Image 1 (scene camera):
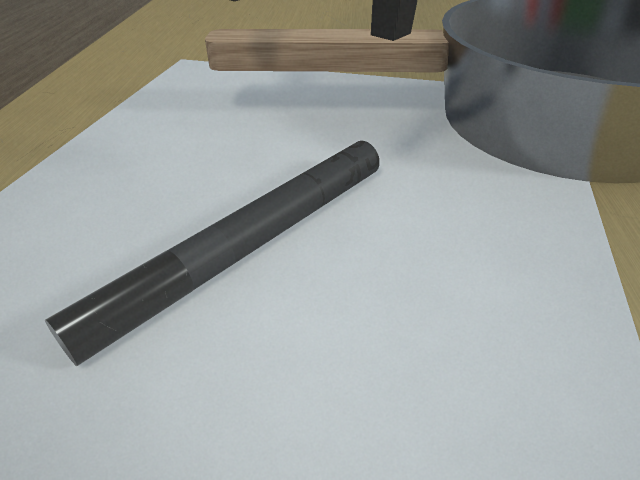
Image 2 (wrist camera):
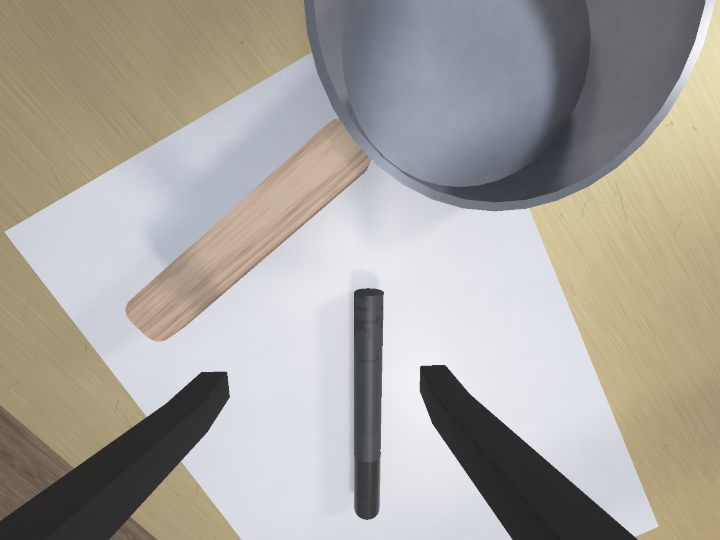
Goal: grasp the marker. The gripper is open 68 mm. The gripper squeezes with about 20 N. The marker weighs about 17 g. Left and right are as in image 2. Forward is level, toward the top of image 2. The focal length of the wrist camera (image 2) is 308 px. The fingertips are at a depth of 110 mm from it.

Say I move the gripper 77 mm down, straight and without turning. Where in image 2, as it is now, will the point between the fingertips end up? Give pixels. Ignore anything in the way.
(335, 311)

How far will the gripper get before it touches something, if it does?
About 69 mm
